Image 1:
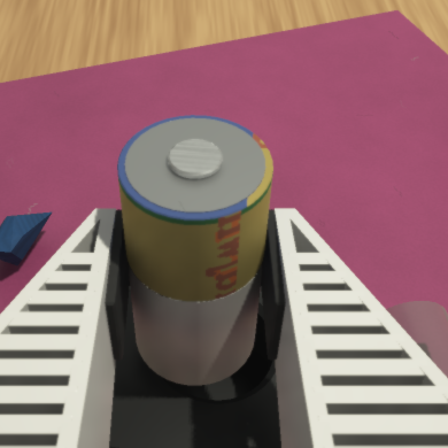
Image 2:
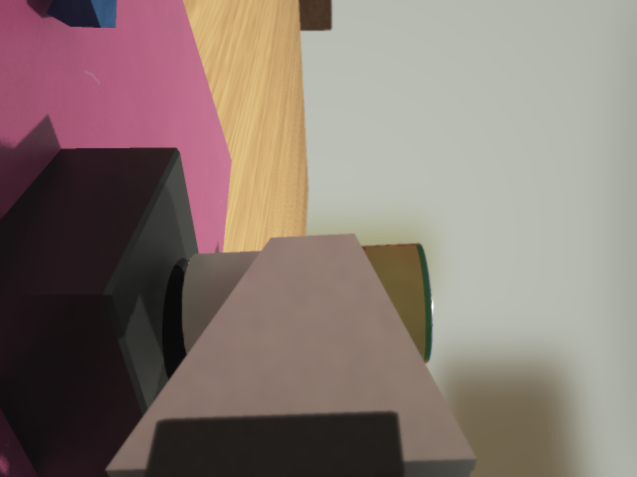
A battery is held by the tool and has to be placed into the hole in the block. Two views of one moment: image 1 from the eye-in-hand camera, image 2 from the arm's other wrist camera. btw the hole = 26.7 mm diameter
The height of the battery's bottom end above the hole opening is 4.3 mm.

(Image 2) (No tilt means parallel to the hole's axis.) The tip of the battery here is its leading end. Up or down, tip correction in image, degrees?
Up 2°

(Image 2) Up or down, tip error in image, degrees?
Down 2°

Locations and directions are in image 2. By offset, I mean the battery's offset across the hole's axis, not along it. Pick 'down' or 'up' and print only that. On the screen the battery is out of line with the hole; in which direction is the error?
up

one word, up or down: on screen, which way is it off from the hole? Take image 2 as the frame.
up

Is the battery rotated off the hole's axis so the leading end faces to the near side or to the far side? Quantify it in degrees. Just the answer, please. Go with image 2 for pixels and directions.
far side, 1°

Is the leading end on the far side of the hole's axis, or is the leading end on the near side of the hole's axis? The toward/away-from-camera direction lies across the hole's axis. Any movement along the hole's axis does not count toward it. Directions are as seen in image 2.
near side
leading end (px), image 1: (195, 331)
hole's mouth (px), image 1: (215, 340)
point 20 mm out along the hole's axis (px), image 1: (221, 287)
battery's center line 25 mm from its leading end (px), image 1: (195, 258)
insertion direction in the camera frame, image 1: [-0.04, 0.72, 0.70]
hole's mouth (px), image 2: (182, 323)
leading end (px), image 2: (197, 312)
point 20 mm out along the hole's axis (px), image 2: (269, 323)
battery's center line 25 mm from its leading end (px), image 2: (309, 307)
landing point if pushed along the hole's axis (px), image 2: (177, 312)
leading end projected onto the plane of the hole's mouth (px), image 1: (194, 342)
